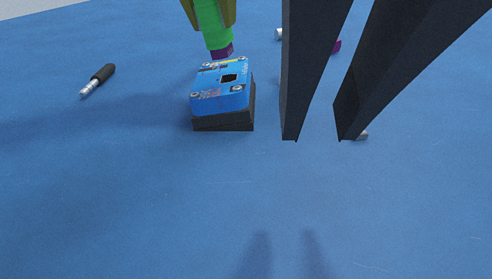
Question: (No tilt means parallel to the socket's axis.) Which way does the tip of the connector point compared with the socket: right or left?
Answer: Right
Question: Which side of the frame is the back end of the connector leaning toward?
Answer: Left
